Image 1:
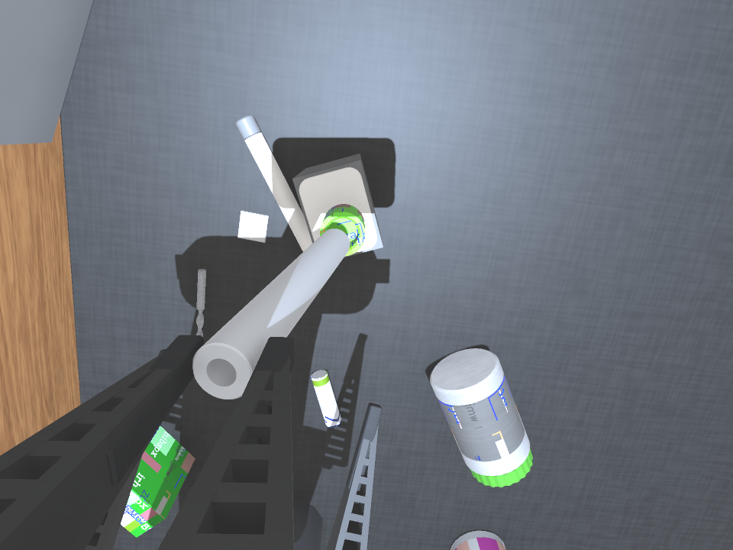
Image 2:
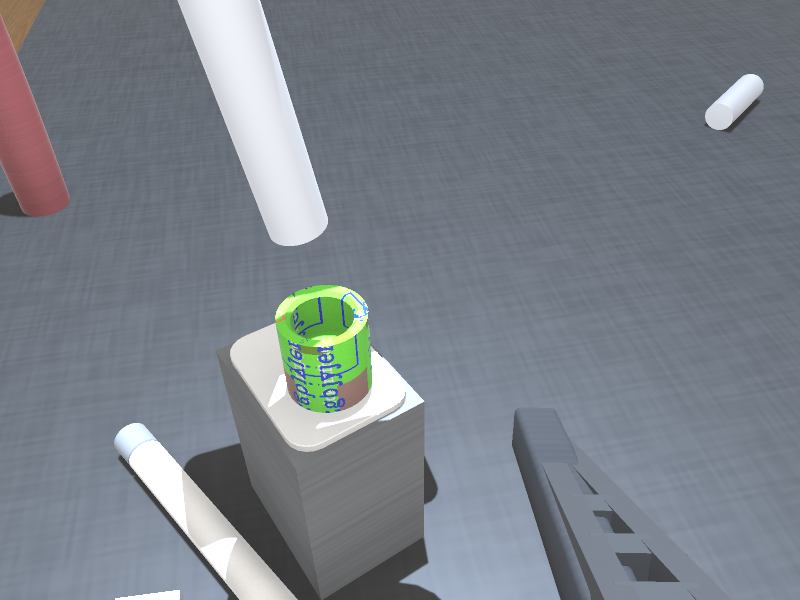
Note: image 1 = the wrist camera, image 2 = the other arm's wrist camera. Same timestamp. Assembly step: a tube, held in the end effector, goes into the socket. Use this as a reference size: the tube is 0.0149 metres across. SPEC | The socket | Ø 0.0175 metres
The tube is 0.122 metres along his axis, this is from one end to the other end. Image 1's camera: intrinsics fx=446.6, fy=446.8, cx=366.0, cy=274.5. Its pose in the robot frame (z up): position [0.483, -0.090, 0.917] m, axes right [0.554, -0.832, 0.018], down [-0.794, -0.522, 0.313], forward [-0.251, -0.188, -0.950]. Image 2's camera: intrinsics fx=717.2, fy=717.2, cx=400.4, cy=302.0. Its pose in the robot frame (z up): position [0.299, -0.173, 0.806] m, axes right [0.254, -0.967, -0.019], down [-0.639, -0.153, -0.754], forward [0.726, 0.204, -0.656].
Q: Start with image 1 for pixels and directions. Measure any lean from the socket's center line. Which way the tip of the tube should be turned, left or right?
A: It should be turned to the left.
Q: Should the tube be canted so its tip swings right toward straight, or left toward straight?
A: Left
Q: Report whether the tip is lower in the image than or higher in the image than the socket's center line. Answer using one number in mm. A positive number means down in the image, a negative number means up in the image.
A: -2
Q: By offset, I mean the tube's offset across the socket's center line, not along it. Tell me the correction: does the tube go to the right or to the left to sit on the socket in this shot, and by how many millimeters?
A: To the right, 3 millimeters
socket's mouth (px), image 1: x=342, y=234
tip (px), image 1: x=335, y=243
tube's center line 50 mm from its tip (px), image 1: x=307, y=275
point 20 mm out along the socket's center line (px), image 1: x=341, y=243
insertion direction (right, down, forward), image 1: [-0.02, -0.31, 0.95]
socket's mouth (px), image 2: x=321, y=314
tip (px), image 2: x=298, y=226
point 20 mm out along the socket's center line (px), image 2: x=314, y=255
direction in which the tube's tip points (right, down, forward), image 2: [0.18, 0.71, 0.69]
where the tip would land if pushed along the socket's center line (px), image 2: x=310, y=312
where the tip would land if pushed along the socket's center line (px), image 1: x=337, y=230
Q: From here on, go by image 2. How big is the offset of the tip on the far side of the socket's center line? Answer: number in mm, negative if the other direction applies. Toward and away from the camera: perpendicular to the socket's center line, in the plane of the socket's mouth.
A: 2
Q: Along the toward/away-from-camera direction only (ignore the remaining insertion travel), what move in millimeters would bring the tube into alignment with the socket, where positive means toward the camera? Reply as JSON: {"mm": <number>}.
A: {"mm": 2}
